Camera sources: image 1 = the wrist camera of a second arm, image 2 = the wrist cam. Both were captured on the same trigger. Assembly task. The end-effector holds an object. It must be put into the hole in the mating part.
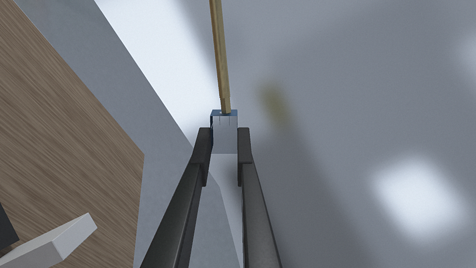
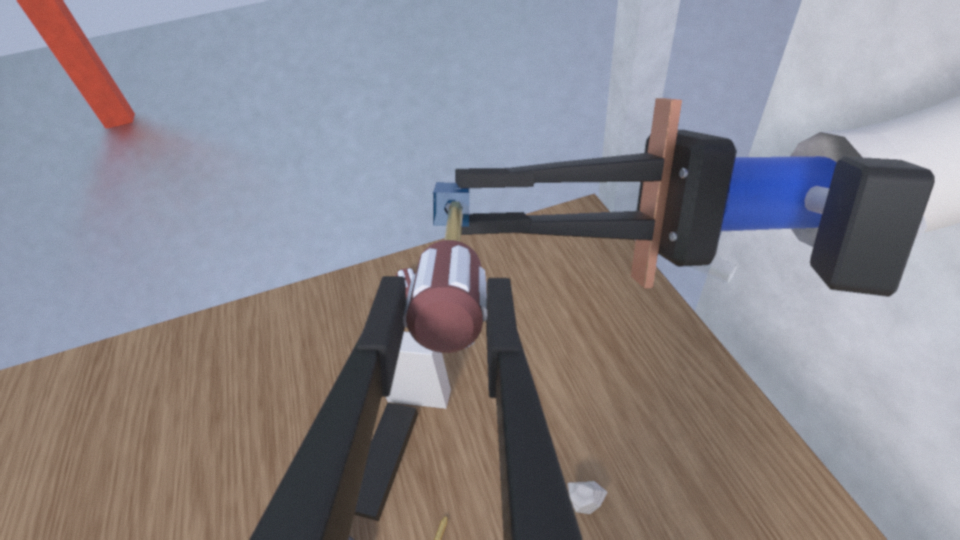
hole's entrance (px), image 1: [224, 112]
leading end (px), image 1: [226, 112]
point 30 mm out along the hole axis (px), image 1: [223, 64]
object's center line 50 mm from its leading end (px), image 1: [217, 28]
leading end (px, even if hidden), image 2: [455, 206]
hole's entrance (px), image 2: [451, 209]
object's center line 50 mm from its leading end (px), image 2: [451, 248]
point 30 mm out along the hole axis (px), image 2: [448, 226]
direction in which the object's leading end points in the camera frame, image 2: [0.00, -0.44, 0.90]
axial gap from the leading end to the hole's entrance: 0 mm
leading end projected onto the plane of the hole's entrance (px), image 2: [455, 206]
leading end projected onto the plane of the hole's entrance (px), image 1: [226, 113]
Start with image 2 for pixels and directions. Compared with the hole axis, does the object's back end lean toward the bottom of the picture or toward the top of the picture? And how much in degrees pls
down, 5°
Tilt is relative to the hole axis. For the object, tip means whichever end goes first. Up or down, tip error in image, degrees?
Up 5°
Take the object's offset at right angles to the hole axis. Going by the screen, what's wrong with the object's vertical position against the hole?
It's high
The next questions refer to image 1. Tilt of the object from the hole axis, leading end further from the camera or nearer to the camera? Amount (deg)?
0°
